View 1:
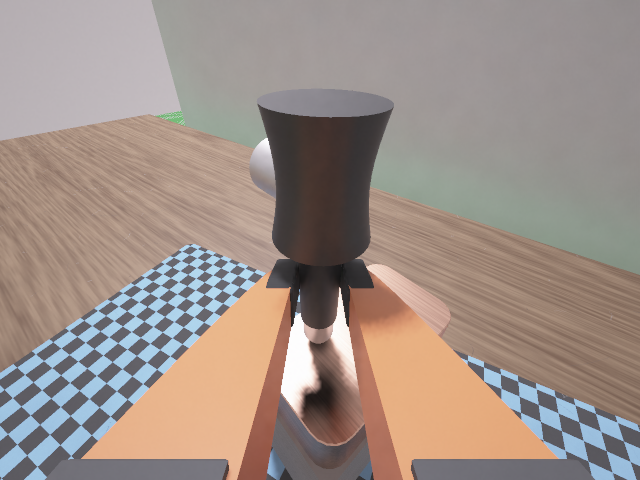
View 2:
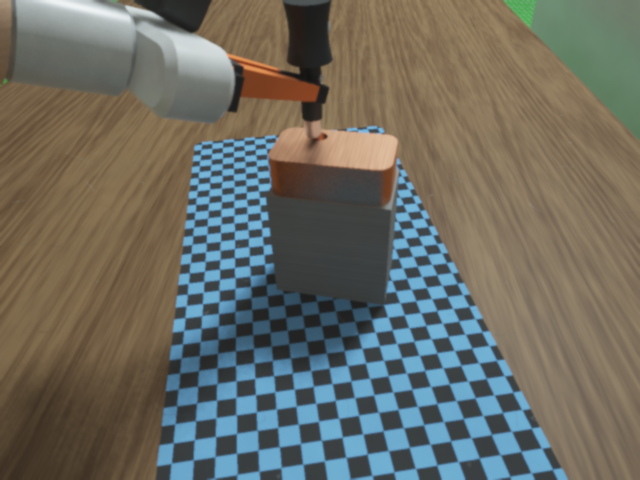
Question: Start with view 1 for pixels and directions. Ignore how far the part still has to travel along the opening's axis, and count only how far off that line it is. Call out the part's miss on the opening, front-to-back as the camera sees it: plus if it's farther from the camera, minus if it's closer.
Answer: -5 mm
